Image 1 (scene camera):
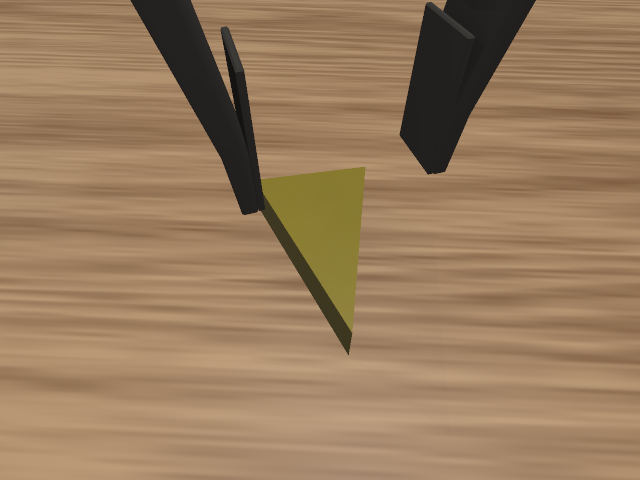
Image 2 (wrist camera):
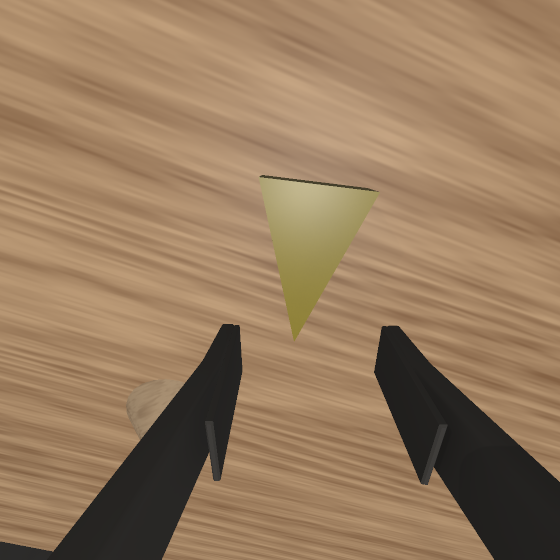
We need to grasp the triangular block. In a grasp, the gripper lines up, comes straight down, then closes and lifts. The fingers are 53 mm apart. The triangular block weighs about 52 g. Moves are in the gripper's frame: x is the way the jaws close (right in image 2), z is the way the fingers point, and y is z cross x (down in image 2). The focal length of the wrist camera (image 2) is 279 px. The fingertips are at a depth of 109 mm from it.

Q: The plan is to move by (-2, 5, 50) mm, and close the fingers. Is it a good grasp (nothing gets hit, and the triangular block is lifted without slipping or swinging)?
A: No.
